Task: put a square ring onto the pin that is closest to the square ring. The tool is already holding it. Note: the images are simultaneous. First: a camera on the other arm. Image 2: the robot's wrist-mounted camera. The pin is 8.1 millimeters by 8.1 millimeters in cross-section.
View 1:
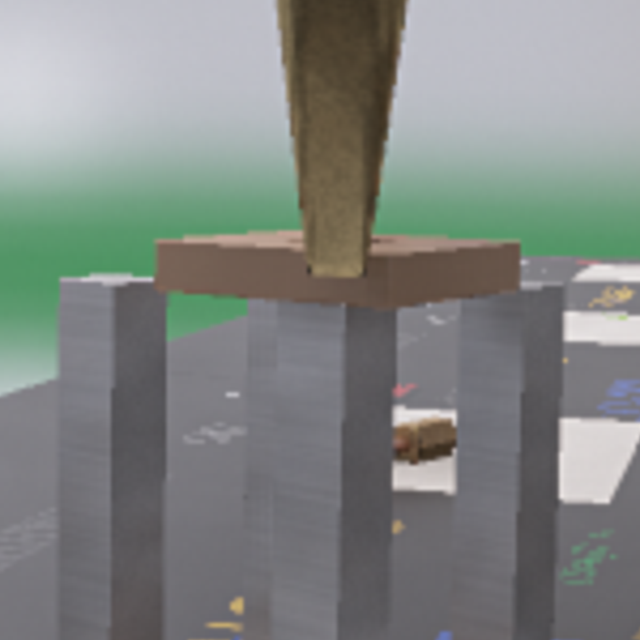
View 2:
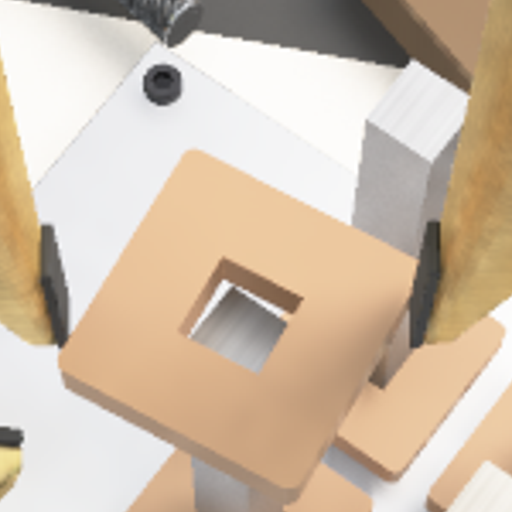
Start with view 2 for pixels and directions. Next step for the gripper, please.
Roll the square ring 7 degrees clockwise, as seen from its tail end. Then push it straight on.
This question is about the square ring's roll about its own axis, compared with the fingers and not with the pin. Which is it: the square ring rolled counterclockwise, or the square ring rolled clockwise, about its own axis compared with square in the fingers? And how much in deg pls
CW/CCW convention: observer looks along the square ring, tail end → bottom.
clockwise, 29 degrees
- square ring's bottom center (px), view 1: [340, 290]
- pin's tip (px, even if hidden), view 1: [338, 300]
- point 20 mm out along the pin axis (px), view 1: [342, 87]
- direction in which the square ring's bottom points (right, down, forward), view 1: [-0.02, 0.99, 0.12]
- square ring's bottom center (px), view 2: [240, 336]
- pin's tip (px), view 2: [240, 338]
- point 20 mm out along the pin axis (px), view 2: [240, 237]
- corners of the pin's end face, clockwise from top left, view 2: [232, 284], [298, 330], [248, 393], [181, 347]
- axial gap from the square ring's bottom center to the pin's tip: 1 mm
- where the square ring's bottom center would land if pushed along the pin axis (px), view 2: [240, 340]
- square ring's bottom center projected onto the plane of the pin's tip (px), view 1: [340, 300]
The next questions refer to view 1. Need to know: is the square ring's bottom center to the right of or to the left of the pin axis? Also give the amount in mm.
0 mm
